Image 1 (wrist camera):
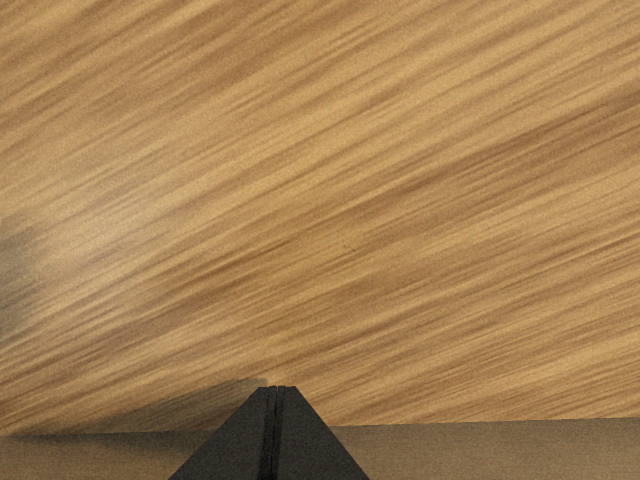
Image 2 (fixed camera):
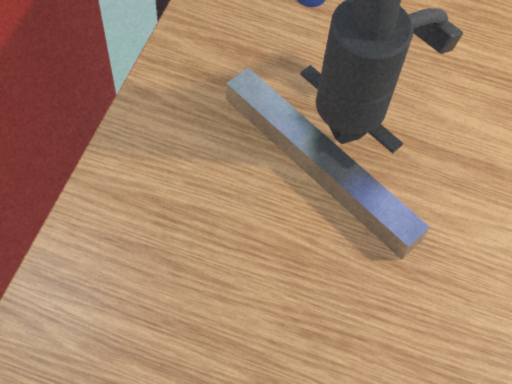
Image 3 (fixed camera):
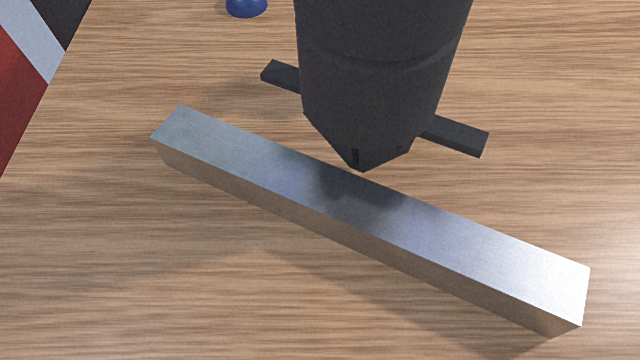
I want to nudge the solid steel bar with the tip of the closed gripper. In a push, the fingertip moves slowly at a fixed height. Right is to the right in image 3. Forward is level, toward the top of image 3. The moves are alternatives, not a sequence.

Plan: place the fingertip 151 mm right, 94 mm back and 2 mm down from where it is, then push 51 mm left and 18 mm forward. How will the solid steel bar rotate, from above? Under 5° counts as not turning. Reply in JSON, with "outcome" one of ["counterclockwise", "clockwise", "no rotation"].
{"outcome": "no rotation"}

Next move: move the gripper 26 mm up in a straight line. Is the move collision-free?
Yes.

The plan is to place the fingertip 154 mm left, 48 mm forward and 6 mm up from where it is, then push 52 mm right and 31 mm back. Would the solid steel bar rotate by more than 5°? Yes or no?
No
